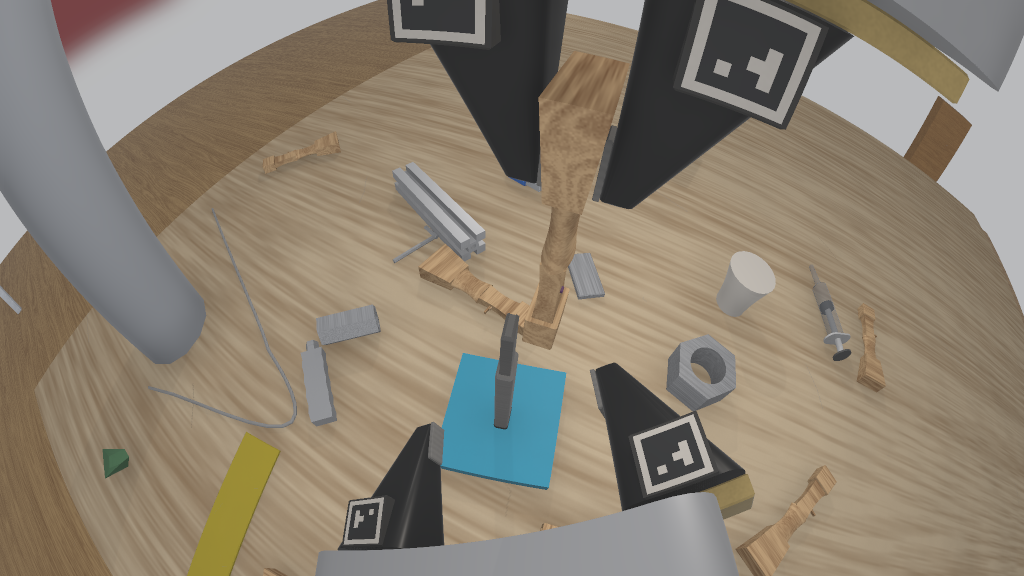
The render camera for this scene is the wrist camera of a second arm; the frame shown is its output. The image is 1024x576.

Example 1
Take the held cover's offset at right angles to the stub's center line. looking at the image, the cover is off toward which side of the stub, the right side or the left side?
the right side

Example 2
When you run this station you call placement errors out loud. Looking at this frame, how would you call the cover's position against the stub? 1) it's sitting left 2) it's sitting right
2

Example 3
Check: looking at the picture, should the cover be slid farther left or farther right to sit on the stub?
Farther left

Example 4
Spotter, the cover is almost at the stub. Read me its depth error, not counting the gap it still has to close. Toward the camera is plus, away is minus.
-1.6 mm

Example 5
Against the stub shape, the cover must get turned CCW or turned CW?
CCW

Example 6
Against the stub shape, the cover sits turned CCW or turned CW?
CW

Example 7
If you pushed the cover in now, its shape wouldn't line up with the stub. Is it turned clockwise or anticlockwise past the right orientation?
It's turned clockwise past it.
